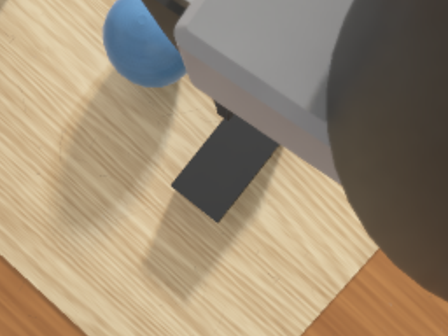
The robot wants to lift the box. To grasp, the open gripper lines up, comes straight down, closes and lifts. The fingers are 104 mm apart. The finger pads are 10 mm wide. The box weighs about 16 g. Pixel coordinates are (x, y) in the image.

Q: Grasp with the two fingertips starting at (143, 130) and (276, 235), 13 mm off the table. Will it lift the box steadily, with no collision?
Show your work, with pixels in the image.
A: Way in: clear.
The fingers overlap it by 12 mm from their tips.
Width at the pads: 34 mm
Once gripped, the pads press on it head-on.
Weight: about 16 g
Center of mass: (232, 158), 20 mm horizontally from the middle of where it's gripped
The pads can hold that.
Answer: Yes
